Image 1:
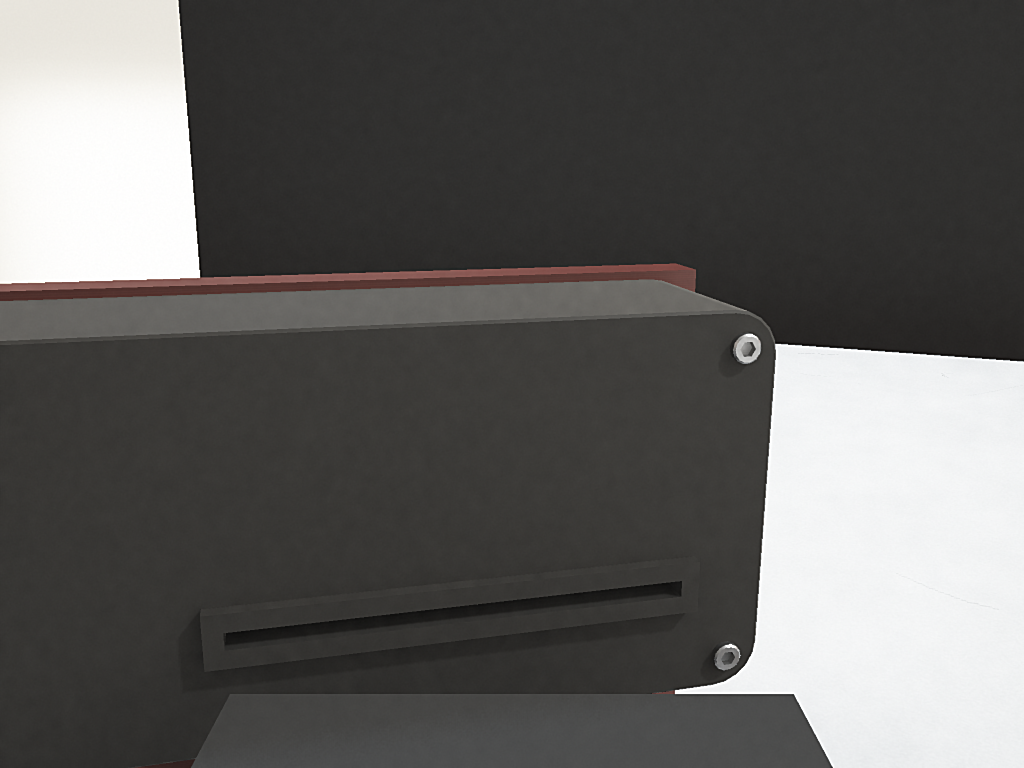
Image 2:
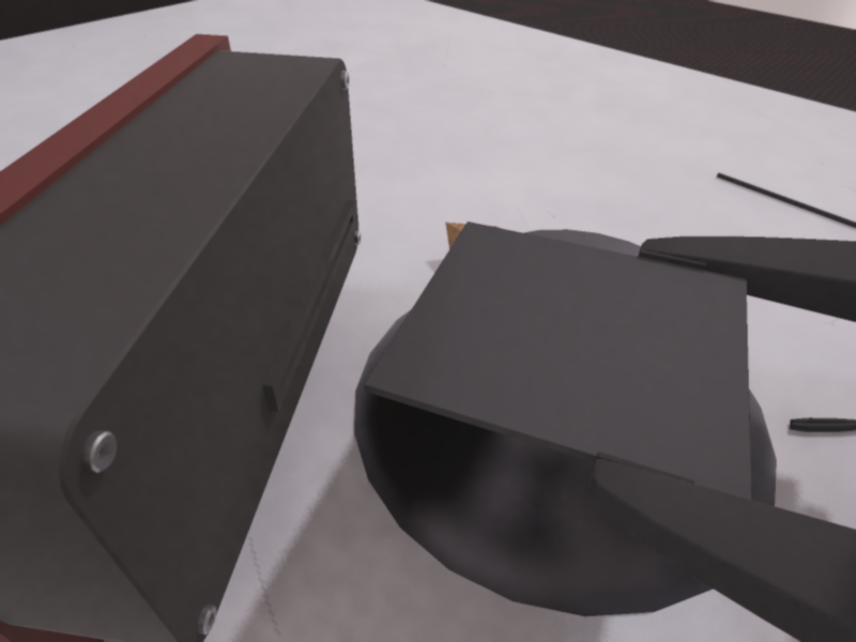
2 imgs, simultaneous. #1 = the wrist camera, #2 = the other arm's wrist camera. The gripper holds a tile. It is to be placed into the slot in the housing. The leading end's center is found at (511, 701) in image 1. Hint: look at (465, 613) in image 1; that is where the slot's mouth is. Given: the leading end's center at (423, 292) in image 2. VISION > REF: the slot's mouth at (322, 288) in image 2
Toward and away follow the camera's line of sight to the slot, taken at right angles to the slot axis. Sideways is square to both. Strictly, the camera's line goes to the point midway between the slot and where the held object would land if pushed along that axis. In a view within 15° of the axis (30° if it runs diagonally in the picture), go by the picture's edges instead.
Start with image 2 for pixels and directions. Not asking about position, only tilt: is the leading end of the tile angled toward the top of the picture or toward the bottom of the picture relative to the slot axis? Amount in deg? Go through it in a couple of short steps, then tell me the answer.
Leading end at (423, 292)
50 mm back along its center line: (635, 345)
If it were straight, that would be at (634, 313)
The difference has a component of 30.8 px toward the bottom of the picture
At about 4.41 px/mm, that's 30.8 / 4.41 = 7.0 mm
Its rear end leans asin(7.0 / 50) = 8° that way, so its leading end points toward the top of the picture
So: 8 degrees up

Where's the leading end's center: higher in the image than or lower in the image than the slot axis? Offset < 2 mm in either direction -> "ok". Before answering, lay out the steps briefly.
Leading end at (423, 292), slot at (322, 288)
Gap along the axis ≈ 25.2 mm
Pushed straight in, it lands at (322, 282)
Its miss has a component of 6.2 px toward the top of the picture
Scale that way ≈ 4.05 px/mm
Offset = 6.2 / 4.05 = 1.5 mm
So: ok

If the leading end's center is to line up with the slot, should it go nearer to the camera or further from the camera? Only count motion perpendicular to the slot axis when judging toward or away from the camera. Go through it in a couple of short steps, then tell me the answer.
Image 2: leading end at (423, 292), slot at (322, 288)
Image 1: leading end at (511, 701), slot at (465, 613)
Let g be the gap along the axis, d the offset away from image 2's camera, and s the offset downward in image 2
s ≈ -1.5 mm
In image 2 it looks 24.0 mm out along the axis: 0.96 g + 0.27 d = 24.0
In image 1 it looks 11.2 mm out along the axis: 0.5 g + 0.76 d + 0.43 s = 11.2
Solving: g = 25.3 mm, d = -1.1 mm
So: further

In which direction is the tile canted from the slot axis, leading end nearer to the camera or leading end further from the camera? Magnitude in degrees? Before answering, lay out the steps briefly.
If it were straight, the tile would be seen about 84° from end-on
It's seen about 73° from end-on
Its rear end leans 84 - 73 = 11° nearer to the camera, so its leading end points further from the camera
So: 11 degrees further

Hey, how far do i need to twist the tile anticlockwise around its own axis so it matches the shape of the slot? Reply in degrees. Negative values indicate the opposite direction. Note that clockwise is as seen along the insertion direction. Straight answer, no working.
0

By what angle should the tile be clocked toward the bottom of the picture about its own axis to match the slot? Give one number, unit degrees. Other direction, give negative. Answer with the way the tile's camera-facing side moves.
0
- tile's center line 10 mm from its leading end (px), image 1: (511, 753)
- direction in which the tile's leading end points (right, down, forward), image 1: [0.00, -0.22, 0.97]
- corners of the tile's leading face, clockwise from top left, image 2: (466, 222), (465, 228), (365, 388), (364, 381)
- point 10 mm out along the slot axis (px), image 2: (362, 292)
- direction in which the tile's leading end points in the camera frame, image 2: [-0.93, -0.25, 0.28]
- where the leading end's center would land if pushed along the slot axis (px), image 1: (468, 602)

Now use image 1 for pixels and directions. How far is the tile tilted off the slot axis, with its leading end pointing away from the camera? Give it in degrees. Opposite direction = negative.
6
